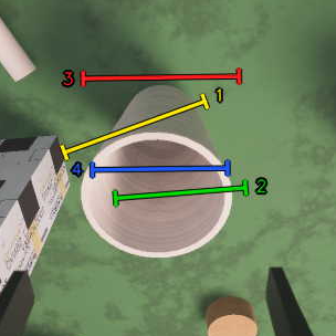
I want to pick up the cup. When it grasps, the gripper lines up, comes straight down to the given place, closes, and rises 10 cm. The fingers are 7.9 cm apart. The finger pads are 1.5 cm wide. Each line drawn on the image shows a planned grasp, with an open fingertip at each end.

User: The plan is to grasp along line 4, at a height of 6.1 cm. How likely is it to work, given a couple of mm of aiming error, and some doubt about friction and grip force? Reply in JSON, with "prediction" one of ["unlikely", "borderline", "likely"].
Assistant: {"prediction": "likely"}
